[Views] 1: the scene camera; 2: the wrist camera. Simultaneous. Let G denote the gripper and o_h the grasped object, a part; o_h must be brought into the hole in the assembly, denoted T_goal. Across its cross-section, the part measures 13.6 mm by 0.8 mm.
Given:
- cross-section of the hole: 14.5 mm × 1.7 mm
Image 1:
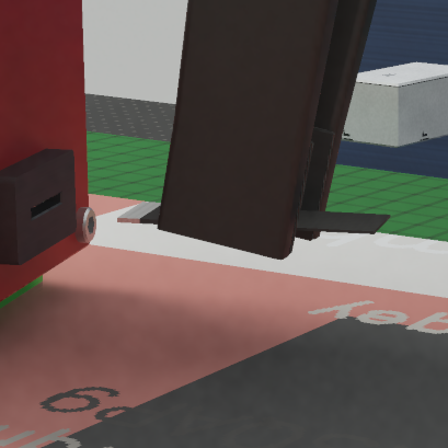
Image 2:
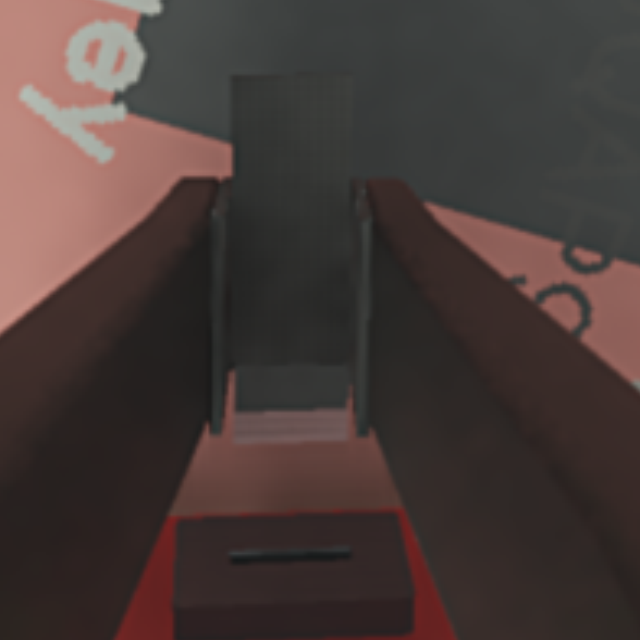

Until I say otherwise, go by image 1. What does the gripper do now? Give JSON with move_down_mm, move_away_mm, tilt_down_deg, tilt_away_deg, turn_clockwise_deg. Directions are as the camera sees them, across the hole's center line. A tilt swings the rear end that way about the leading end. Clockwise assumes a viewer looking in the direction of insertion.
{"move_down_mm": -0.4, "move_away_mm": -0.2, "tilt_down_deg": 0, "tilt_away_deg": 0, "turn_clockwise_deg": 0}
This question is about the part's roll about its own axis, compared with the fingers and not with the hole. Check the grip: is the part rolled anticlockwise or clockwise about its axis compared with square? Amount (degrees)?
4 degrees anticlockwise
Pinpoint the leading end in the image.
(130, 211)
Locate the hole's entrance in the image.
(47, 205)
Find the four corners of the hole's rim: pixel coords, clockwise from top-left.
(31, 209), (61, 192), (62, 202), (31, 219)
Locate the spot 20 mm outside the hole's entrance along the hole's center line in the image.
(155, 211)
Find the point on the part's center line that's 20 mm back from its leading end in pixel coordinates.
(240, 217)
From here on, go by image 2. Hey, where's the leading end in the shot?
(290, 439)
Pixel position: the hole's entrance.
(291, 555)
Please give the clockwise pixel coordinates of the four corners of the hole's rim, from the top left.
(230, 553), (349, 548), (351, 558), (231, 562)
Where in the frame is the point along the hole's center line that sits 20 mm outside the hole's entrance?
(291, 405)
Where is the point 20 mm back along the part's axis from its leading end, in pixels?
(291, 283)
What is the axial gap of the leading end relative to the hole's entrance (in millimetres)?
15
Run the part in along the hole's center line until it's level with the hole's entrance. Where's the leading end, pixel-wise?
(290, 553)
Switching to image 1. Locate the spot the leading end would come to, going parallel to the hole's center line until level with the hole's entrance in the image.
(47, 207)
